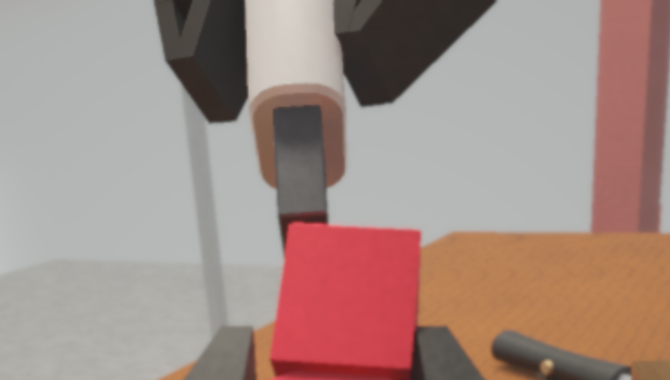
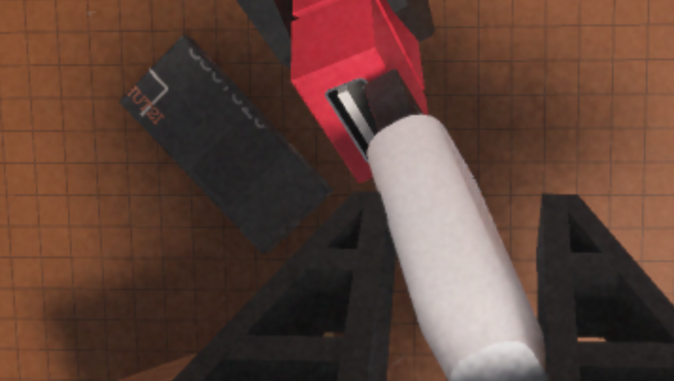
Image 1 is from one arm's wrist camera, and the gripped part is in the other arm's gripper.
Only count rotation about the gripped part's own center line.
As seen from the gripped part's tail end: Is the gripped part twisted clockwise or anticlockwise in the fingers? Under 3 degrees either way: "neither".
anticlockwise
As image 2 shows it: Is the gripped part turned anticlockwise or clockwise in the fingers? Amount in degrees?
anticlockwise, 24 degrees
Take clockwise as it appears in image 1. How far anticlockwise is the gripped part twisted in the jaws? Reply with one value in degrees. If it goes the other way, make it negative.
-24
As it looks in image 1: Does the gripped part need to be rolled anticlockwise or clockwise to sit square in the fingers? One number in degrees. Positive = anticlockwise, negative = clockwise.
24
